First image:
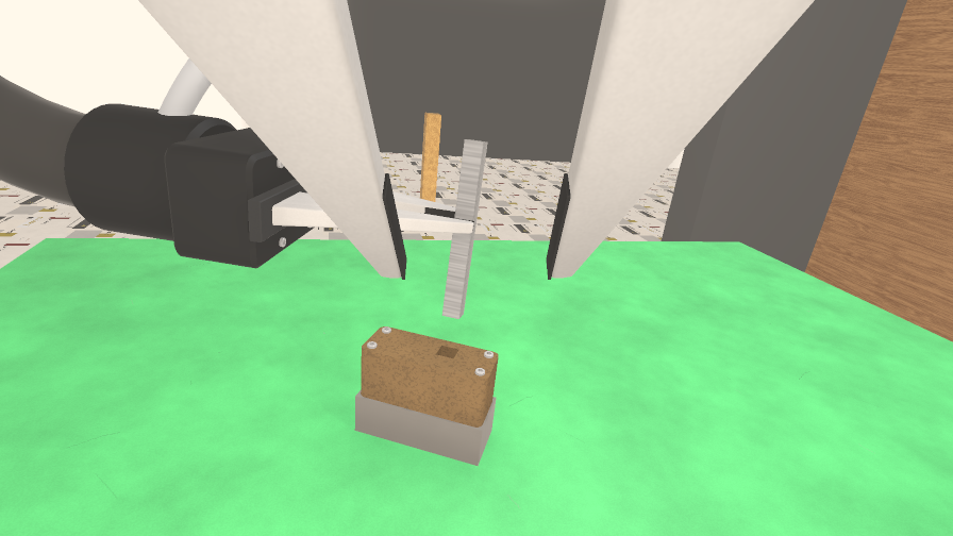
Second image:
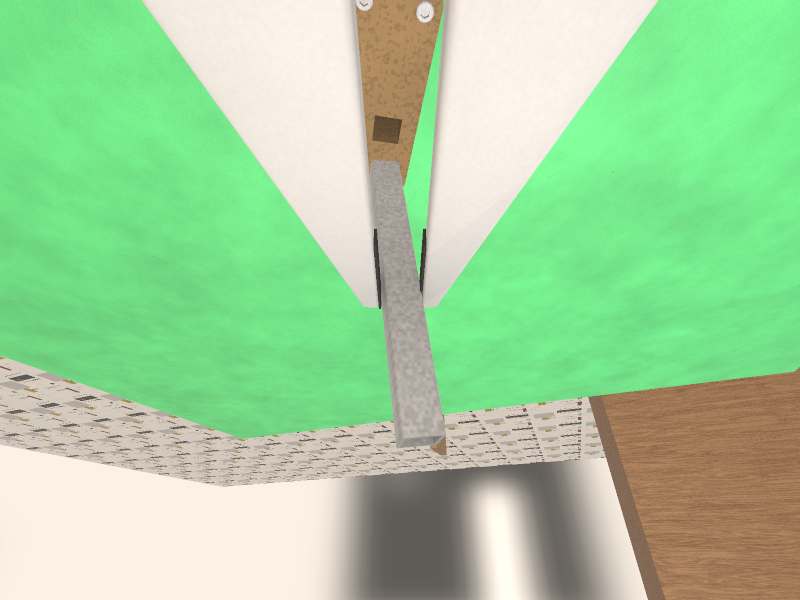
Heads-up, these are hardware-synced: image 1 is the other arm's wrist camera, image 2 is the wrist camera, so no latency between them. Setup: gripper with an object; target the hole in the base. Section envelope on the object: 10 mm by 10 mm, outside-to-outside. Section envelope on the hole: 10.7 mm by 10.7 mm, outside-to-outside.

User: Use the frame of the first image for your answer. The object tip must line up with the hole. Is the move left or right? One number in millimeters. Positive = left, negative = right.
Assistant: 1.1

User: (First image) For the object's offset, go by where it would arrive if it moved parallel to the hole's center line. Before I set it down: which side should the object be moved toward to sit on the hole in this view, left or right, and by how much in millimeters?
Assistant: Left, 1.1 millimeters

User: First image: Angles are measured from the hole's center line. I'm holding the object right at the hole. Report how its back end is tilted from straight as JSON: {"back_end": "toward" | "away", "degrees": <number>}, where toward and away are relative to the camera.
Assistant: {"back_end": "away", "degrees": 6}

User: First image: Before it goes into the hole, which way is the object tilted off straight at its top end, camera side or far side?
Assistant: Far side

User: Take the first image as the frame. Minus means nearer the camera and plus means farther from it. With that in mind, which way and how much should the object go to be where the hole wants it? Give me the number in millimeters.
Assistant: +0.9 mm

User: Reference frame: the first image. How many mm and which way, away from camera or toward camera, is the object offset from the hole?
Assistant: 0.9 mm toward the camera.

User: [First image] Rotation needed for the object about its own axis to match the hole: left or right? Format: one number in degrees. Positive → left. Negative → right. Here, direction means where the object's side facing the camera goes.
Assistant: 1

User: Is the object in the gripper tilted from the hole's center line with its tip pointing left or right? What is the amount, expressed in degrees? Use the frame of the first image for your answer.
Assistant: left, 2°

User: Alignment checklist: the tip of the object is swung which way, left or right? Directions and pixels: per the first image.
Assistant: left

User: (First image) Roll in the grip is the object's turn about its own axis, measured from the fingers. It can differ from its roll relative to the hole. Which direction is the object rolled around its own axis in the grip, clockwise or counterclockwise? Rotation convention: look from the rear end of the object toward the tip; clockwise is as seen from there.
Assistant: clockwise
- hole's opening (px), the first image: (447, 351)
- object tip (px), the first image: (453, 314)
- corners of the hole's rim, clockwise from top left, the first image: (441, 345), (459, 349), (453, 358), (435, 354)
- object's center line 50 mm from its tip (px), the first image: (464, 226)
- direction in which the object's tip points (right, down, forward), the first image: [-0.14, 0.95, 0.27]
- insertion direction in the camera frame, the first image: [-0.10, 0.92, 0.38]
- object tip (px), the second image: (383, 172)
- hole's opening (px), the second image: (386, 130)
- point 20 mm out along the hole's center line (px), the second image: (385, 161)
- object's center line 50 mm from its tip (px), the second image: (398, 284)
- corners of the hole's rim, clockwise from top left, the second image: (375, 115), (402, 119), (397, 144), (372, 140)
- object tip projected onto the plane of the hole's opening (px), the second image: (385, 133)
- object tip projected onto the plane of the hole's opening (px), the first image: (449, 352)
